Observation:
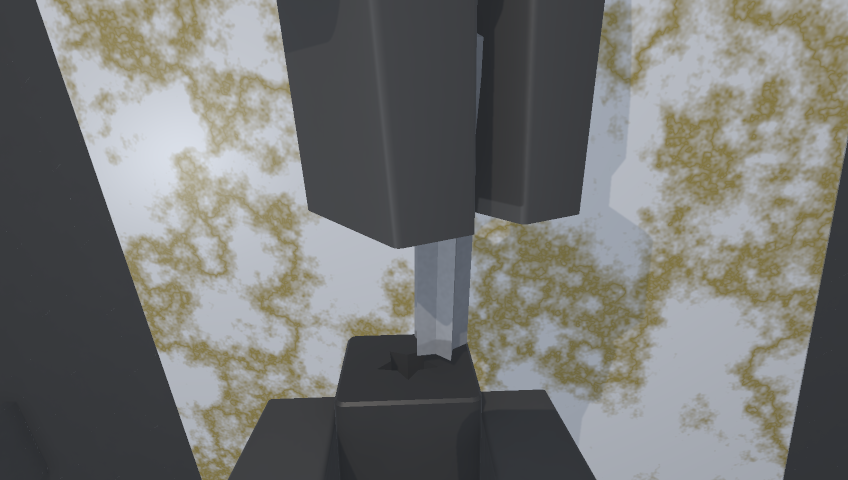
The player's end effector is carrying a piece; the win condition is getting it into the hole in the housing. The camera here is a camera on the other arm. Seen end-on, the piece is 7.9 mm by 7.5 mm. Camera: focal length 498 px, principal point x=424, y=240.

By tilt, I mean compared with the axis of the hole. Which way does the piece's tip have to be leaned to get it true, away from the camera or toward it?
Toward
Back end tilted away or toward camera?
toward
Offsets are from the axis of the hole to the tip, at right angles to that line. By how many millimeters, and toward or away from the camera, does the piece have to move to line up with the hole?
1.2 mm toward the camera.
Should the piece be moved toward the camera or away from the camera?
toward the camera
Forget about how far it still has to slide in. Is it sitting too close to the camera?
No
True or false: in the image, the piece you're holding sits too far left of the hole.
False
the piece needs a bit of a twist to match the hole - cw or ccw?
cw
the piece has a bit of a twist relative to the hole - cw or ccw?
ccw
